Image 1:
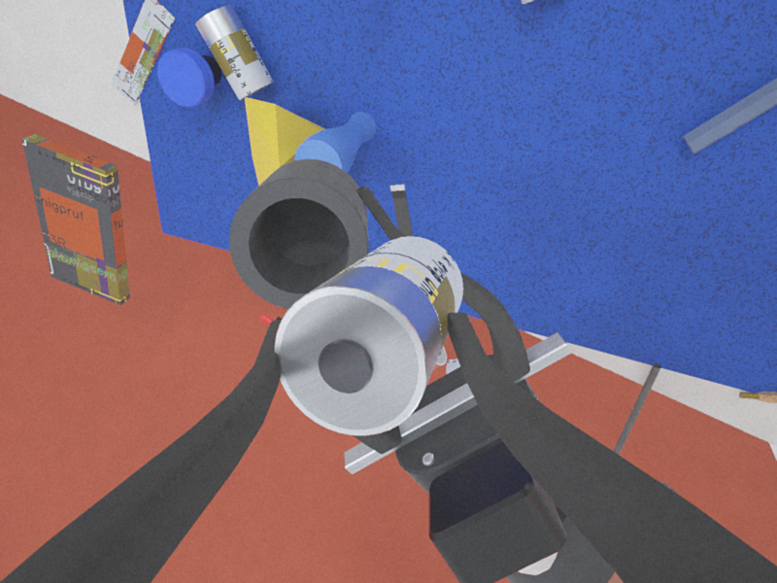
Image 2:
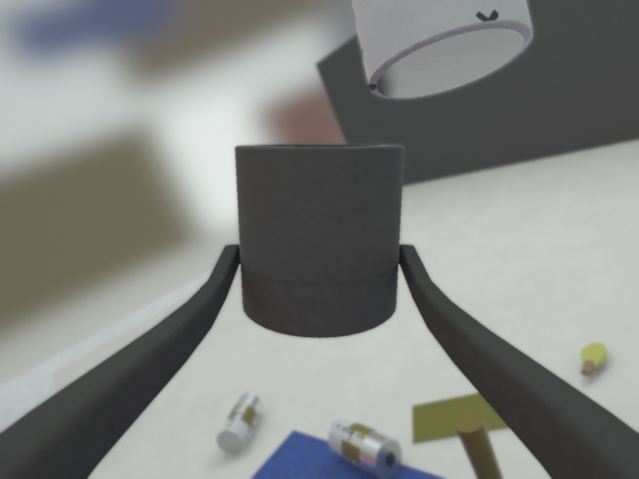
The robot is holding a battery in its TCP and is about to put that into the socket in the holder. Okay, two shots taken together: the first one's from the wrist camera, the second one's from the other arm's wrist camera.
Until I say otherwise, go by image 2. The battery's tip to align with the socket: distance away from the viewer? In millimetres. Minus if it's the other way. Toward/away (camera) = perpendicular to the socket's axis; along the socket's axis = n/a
18.9
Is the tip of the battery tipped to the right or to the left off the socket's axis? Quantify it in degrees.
13° right
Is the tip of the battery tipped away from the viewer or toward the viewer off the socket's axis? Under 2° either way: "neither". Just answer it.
toward
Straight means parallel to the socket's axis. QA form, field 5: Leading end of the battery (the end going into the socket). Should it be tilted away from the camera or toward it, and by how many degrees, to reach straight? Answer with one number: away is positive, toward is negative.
14°
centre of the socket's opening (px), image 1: (299, 247)
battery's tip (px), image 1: (412, 286)
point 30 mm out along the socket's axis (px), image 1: (283, 289)
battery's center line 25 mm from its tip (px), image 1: (386, 317)
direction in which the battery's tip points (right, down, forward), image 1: [0.25, -0.26, 0.93]
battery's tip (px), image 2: (446, 68)
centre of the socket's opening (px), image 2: (319, 145)
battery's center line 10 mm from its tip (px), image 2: (434, 10)
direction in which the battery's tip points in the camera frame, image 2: [0.20, 0.98, -0.02]
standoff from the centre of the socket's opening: 12.8 mm
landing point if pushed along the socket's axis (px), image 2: (440, 147)
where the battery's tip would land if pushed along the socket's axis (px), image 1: (407, 270)
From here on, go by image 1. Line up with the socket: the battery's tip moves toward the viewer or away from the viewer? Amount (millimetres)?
5.2 mm toward
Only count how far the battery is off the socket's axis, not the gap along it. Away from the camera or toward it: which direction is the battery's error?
Away from the camera.
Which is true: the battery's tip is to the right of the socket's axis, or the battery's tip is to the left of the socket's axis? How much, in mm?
29.8 mm right
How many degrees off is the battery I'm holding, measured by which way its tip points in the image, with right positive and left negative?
18°
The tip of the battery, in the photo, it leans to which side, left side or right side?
right
